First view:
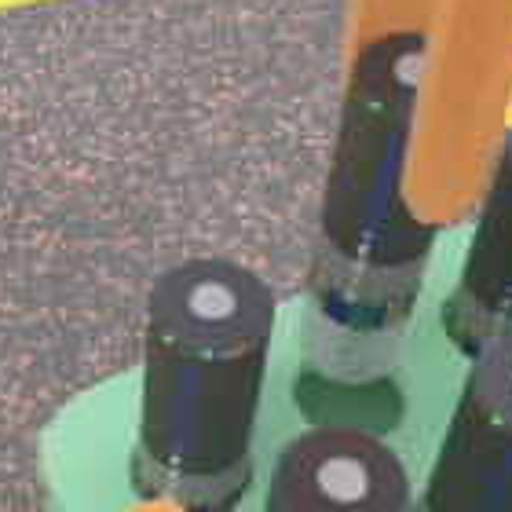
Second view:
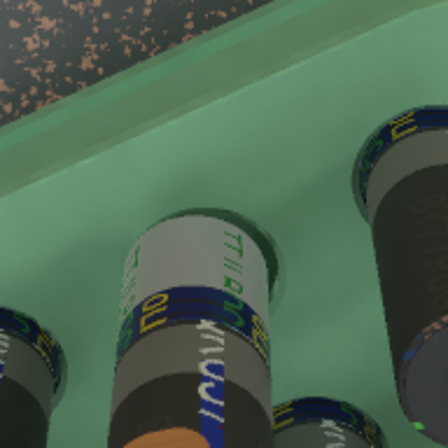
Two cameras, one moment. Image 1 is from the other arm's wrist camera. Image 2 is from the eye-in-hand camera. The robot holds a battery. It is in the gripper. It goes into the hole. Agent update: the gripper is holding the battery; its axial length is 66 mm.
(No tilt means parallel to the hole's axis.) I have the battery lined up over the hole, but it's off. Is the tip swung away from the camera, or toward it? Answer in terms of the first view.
Away from the camera.
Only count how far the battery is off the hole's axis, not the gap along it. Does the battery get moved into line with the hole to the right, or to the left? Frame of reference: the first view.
right
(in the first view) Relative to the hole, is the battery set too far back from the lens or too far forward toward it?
Too far back from the lens, 5 mm.
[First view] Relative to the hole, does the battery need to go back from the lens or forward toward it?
Forward toward the lens, 5 mm.
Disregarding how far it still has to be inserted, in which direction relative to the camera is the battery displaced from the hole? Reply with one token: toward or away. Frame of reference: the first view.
away
